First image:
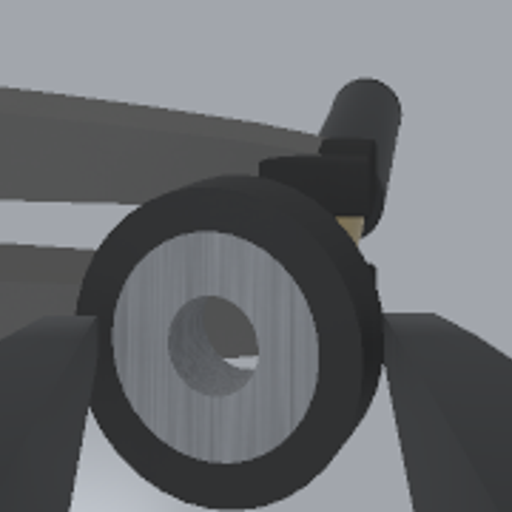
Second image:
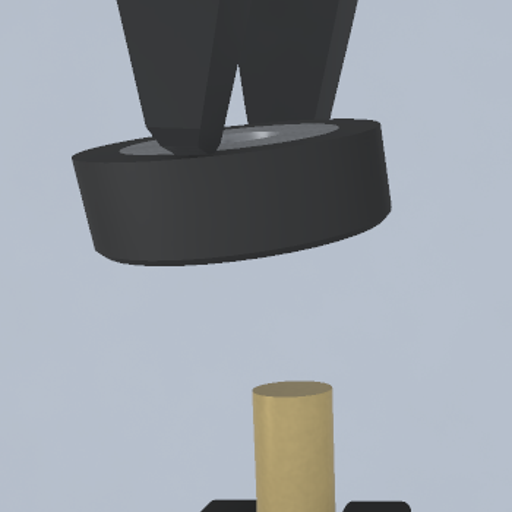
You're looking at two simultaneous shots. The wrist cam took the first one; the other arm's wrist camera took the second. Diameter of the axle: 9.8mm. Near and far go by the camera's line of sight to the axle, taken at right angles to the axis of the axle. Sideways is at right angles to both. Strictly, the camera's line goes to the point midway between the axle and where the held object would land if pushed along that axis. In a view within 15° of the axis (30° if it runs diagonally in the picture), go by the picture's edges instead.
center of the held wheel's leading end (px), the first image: (245,321)
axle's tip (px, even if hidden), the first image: (308,292)
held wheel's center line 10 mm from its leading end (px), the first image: (214,344)
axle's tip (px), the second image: (292,388)
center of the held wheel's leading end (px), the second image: (250,230)
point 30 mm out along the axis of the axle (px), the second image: (284,144)
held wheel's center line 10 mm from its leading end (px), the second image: (233,142)
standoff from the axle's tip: 19.9 mm
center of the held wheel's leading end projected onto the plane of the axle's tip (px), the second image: (256,397)
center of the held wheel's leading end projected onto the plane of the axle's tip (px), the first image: (269,266)
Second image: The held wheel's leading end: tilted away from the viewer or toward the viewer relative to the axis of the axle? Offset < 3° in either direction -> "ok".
away
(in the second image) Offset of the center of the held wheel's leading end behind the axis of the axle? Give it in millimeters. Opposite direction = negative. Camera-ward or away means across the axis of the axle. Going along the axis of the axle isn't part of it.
-4.0
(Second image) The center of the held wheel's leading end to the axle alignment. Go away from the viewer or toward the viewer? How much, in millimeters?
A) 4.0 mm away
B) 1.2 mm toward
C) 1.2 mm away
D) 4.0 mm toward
A
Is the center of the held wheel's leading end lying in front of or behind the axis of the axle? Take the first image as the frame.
in front
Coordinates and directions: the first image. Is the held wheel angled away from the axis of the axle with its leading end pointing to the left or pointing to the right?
right
